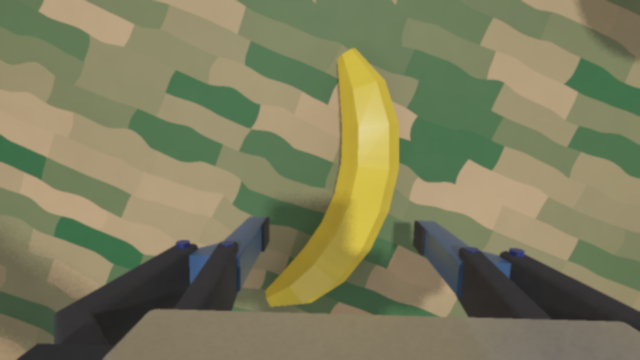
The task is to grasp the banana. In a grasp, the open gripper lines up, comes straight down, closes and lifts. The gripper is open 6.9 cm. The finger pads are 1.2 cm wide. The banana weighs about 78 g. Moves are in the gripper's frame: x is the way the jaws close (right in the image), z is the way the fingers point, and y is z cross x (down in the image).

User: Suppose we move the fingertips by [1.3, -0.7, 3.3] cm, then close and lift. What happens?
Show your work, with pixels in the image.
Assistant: Open fingertips: [300, 201] and [421, 204]
Their height above the table: 1.0 cm
Way in: clear.
The fingers overlap it by 1.8 cm from their tips.
Width at the pads: 3.6 cm
Once gripped, the pads press on it about 10° from head-on.
Weight: about 78 g
Center of mass: [348, 198], 0.8 cm horizontally from the middle of where it's gripped
The pads can hold that.
Answer: It's held firmly, and lifts cleanly.

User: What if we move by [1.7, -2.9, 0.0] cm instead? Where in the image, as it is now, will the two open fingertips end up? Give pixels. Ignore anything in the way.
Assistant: [305, 169] and [453, 173]

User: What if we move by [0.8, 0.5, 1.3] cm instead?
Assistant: [287, 232] and [421, 235]
